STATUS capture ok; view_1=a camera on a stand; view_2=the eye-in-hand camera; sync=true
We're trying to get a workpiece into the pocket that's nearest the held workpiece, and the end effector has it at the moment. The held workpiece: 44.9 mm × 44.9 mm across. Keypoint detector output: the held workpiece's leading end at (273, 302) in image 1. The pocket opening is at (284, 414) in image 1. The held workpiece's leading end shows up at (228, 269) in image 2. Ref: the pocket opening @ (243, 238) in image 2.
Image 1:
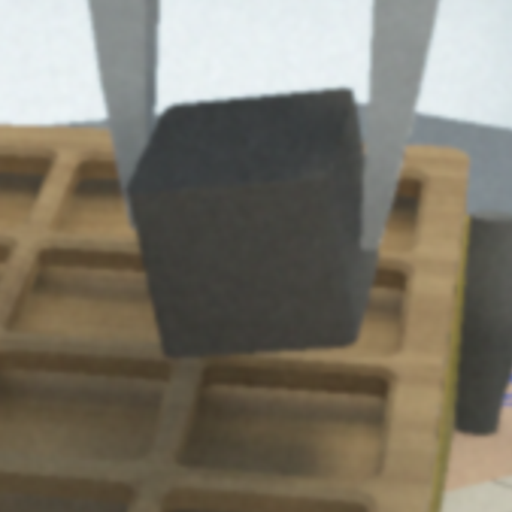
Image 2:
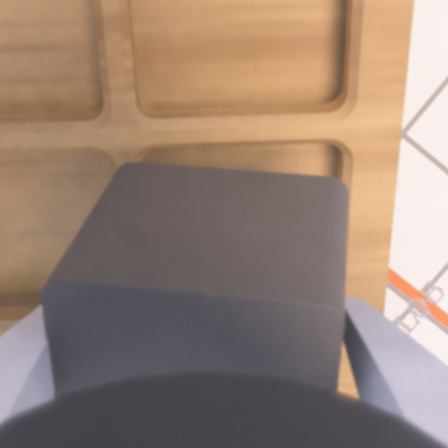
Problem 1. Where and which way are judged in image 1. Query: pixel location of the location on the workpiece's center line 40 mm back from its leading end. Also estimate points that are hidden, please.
(243, 146)
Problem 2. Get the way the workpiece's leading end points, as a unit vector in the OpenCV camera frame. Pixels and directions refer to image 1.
[0.21, 0.82, 0.53]
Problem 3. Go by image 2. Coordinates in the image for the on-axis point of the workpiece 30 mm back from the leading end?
(202, 362)
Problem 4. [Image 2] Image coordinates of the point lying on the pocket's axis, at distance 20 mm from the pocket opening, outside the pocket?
(247, 285)
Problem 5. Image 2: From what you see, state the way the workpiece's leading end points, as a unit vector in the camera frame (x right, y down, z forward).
[0.17, -0.50, 0.85]
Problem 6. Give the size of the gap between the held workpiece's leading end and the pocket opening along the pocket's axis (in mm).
25 mm
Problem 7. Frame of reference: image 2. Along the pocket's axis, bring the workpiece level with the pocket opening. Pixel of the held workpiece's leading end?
(225, 211)
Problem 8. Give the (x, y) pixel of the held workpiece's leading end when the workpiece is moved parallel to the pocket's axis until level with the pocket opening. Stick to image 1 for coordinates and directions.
(271, 395)
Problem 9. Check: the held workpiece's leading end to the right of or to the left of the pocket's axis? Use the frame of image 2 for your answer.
Left
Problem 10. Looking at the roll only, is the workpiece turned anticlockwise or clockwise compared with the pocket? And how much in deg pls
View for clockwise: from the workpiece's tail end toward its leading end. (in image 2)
Clockwise, 2 degrees
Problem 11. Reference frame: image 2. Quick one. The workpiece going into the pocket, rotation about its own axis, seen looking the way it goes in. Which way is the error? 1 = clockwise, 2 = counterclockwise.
1
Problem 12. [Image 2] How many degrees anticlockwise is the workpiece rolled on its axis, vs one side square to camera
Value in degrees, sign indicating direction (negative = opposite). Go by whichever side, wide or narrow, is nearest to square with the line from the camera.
+12
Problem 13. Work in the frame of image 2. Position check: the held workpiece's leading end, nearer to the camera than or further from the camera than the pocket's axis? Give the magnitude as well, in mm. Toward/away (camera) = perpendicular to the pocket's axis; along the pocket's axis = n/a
Nearer, 8 mm
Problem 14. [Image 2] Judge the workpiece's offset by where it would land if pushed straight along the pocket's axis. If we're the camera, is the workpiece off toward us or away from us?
toward us
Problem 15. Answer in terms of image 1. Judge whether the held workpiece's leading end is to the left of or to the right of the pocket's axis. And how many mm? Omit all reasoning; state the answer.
Left, 3 mm
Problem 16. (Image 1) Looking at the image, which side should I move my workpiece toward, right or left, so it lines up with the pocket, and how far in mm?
Right, 3 mm
